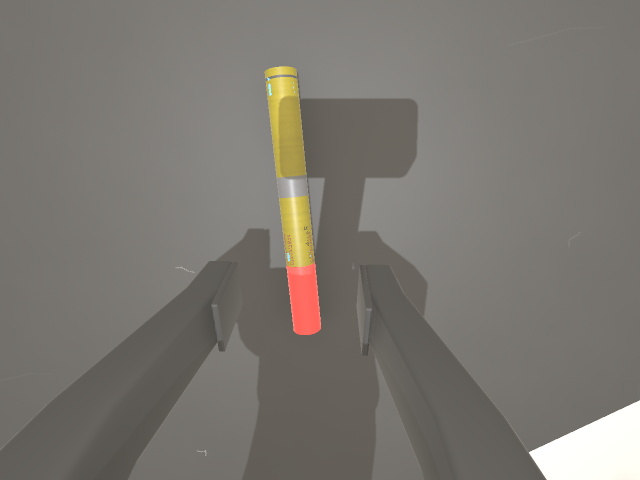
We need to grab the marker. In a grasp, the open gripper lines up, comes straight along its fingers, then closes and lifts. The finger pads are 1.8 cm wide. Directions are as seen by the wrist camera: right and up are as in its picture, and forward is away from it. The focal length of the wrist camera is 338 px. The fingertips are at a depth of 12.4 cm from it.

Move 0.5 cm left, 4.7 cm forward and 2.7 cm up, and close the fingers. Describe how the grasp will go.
The fingers miss it, and close on air.
